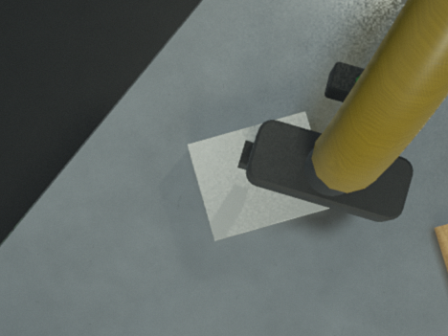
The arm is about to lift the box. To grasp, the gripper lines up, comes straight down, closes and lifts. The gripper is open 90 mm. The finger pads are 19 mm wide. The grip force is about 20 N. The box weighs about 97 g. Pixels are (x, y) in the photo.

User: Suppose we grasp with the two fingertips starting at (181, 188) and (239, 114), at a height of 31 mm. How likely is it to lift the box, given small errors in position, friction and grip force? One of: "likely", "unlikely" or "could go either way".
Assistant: unlikely
